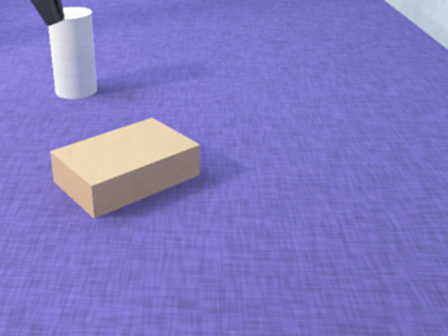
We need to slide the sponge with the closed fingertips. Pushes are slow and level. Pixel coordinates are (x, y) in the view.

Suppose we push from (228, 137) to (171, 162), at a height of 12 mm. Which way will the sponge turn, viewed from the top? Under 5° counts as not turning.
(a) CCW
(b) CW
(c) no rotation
b
